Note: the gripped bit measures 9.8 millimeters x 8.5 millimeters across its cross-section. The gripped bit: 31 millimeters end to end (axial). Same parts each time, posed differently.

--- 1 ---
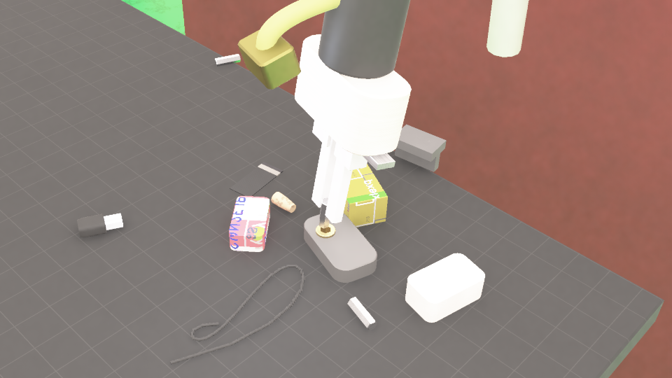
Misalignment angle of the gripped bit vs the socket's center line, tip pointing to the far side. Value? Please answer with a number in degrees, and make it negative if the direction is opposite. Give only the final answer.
7
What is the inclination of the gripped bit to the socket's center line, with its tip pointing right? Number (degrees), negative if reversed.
-4
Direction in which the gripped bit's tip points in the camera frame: [-0.10, 0.69, 0.71]
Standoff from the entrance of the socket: 2.6 mm

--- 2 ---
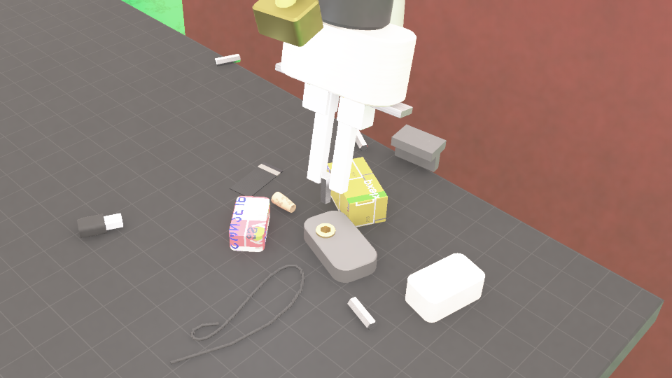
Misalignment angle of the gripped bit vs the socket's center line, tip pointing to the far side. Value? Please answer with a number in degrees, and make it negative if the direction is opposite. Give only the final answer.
8
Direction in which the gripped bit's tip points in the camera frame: [-0.03, 0.69, 0.72]
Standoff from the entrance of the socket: 30.1 mm

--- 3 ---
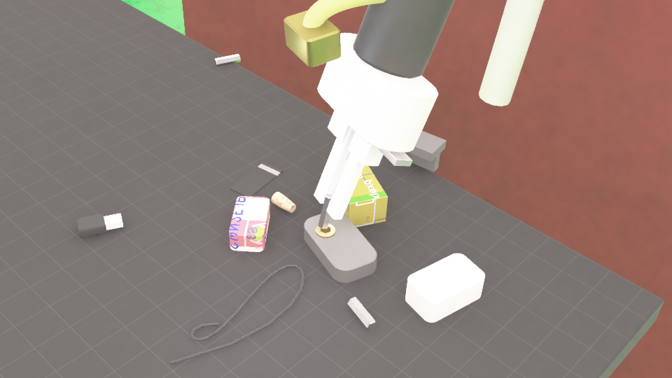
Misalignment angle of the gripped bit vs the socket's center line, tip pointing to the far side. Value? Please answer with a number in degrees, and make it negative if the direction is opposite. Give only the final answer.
-14
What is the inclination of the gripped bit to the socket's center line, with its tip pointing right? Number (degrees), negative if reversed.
-11
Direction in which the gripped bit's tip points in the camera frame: [-0.22, 0.89, 0.41]
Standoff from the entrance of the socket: 1.3 mm

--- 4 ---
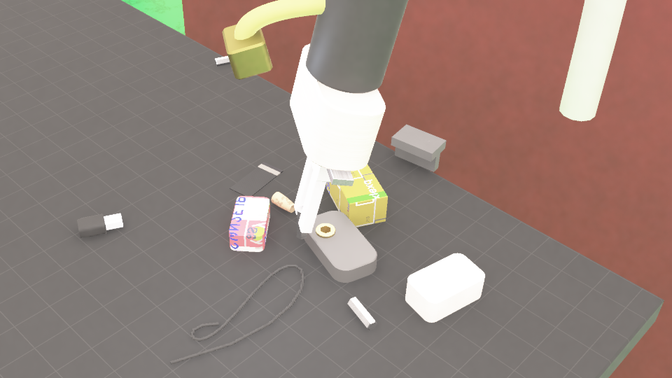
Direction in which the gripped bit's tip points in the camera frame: [-0.05, 0.79, 0.61]
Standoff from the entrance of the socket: 0.2 mm

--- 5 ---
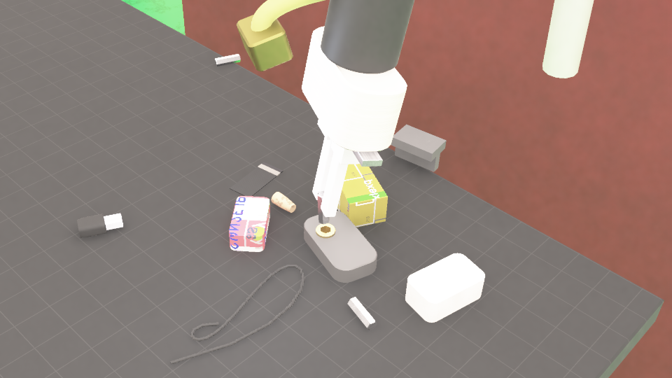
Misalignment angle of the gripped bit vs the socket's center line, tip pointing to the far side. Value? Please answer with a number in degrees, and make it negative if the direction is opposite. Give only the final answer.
-1
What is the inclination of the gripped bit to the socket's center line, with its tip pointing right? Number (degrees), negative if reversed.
4
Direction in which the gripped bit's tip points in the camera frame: [0.03, 0.80, 0.60]
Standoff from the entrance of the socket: 9.7 mm
